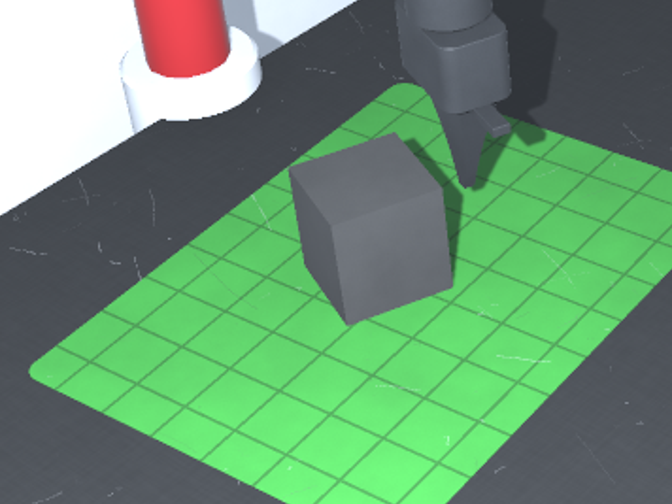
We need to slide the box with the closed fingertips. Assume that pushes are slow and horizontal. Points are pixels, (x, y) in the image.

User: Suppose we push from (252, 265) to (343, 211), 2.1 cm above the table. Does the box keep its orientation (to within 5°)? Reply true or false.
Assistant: false
